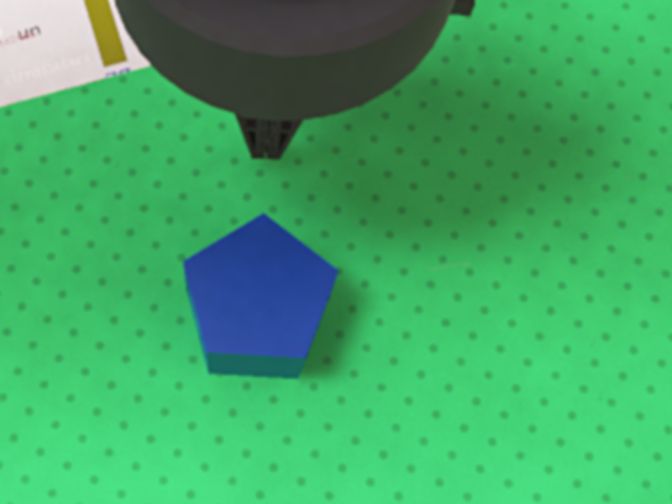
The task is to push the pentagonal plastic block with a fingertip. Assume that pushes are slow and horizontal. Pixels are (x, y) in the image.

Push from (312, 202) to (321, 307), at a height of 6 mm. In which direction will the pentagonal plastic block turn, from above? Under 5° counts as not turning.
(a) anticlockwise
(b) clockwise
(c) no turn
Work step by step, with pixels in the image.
In the image, it goes mostly down.
The center of mass is at (257, 304). Projected to the push's height, it's at (257, 311).
The push's line passes right of the center of mass.
Pushing down, right of the center of mass, turns it clockwise.
Answer: b
